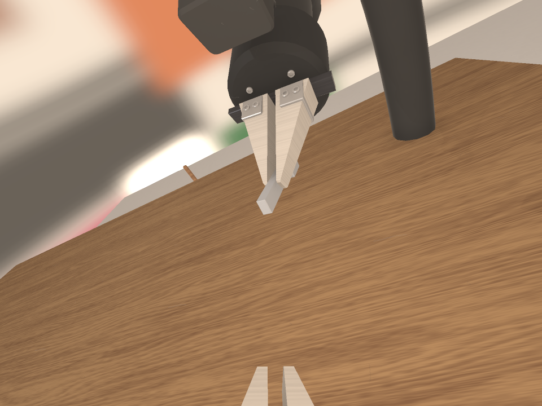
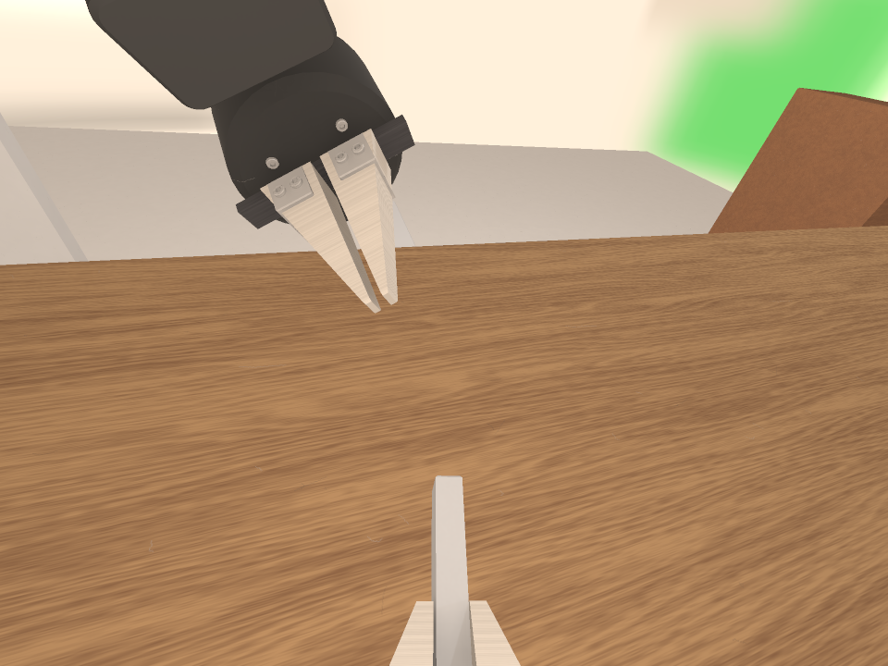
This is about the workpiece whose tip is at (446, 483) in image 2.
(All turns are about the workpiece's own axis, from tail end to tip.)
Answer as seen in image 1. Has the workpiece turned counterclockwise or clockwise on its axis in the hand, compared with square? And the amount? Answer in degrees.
4 degrees counterclockwise
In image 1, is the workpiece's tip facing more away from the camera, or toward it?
toward
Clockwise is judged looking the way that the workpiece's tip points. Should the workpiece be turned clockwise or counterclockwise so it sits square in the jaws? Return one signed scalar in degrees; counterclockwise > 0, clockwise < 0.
4
